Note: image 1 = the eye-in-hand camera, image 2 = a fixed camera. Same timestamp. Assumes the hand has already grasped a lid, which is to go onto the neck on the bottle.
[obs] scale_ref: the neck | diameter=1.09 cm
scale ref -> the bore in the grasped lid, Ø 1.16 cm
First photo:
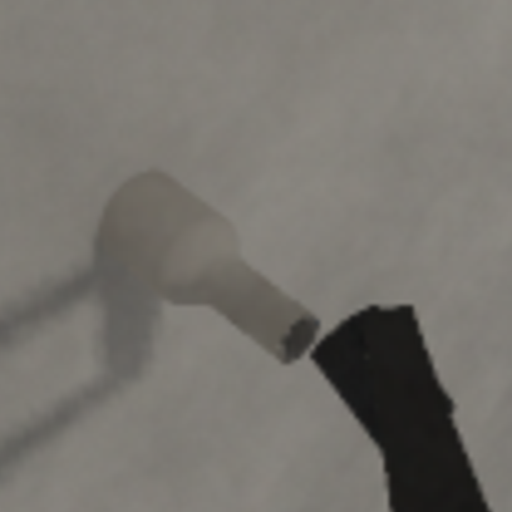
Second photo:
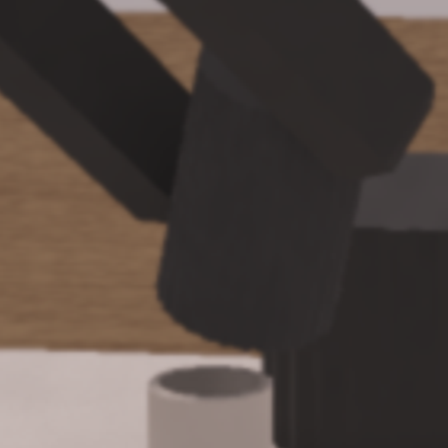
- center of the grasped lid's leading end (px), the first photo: (344, 331)
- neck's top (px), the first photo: (299, 340)
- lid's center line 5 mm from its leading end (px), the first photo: (360, 352)
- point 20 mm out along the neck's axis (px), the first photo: (377, 400)
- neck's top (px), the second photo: (209, 381)
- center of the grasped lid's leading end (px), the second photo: (244, 300)
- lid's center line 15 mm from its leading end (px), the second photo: (273, 156)
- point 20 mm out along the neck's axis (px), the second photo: (207, 157)
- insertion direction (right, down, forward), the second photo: [0.00, 0.98, 0.21]
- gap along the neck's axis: 0.0057 m
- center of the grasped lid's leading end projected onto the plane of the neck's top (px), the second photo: (245, 362)
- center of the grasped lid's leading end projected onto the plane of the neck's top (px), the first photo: (323, 315)
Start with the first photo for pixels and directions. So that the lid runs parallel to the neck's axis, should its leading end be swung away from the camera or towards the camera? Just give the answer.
away
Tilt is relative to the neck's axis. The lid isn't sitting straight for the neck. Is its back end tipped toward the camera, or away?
Away
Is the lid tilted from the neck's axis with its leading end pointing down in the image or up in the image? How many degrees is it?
up, 15°
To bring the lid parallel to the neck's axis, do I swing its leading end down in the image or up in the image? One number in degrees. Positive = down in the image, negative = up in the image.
15
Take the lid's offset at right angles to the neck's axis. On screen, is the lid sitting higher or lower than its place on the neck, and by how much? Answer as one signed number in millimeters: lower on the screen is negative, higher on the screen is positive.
+6.4 mm
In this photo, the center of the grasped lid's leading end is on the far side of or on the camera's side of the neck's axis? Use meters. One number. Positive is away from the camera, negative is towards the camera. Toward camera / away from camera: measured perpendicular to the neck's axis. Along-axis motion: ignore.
0.0016
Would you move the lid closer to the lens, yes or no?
Yes
